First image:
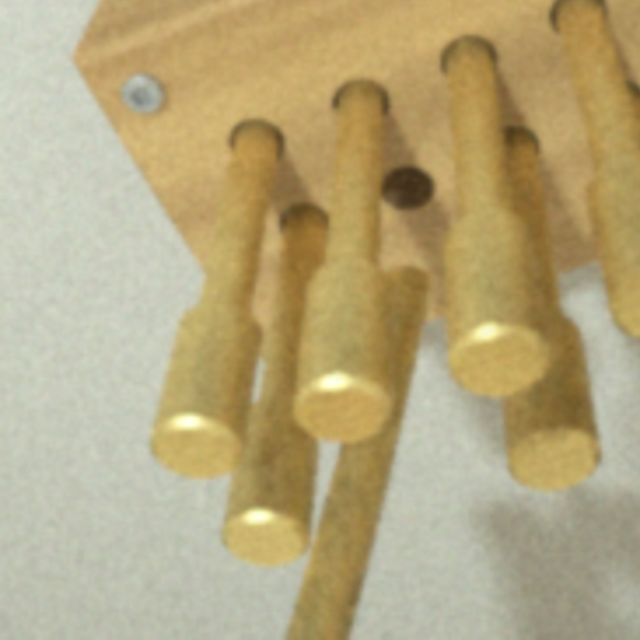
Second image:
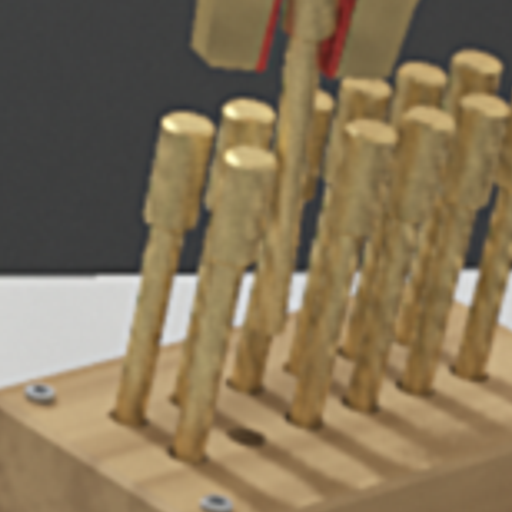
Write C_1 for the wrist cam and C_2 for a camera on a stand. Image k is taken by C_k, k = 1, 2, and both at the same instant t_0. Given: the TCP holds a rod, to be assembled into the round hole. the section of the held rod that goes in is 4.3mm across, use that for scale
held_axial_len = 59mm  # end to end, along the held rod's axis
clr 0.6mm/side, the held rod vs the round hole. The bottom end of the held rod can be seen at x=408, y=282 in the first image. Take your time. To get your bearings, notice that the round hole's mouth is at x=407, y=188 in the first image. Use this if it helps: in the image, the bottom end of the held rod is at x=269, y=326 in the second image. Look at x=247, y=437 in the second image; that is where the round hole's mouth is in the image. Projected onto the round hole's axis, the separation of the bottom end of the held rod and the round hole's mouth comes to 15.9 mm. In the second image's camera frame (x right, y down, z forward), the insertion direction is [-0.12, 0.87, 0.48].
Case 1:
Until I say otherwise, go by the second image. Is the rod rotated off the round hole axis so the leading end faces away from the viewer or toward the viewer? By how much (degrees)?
away, 12°
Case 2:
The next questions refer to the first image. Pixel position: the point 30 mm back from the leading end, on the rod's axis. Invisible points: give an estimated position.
x=337, y=567
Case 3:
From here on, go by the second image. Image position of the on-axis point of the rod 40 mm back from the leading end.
x=303, y=64
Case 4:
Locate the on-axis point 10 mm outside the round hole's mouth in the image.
x=262, y=369
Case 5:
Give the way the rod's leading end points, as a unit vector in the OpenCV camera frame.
[0.00, 0.77, 0.64]
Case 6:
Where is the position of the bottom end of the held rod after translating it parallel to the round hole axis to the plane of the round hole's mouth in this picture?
x=245, y=434
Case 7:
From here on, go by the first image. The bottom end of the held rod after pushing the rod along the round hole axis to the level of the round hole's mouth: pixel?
x=408, y=182
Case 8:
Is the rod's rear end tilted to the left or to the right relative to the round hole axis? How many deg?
left, 9°
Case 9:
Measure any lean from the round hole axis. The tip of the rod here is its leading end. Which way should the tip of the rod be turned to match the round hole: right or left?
Left
